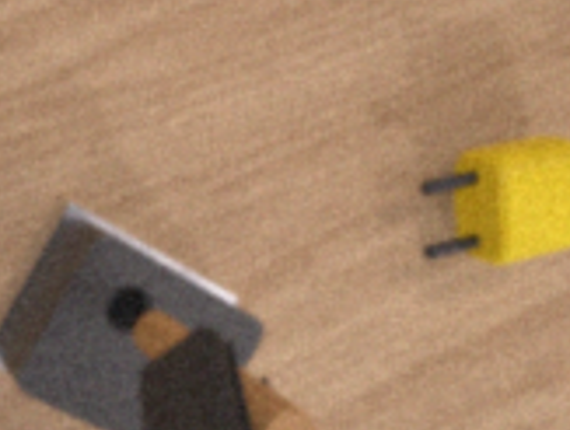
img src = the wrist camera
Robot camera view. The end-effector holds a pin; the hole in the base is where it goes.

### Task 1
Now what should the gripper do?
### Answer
Move the pin 1 mm to the right. Then guide it straight in.
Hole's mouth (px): [129, 310]
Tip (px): [154, 333]
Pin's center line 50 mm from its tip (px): [252, 409]
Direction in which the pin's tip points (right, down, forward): [-0.39, -0.27, 0.88]
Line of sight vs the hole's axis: 24°
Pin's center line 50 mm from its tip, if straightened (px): [252, 409]
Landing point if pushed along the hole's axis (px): [127, 312]
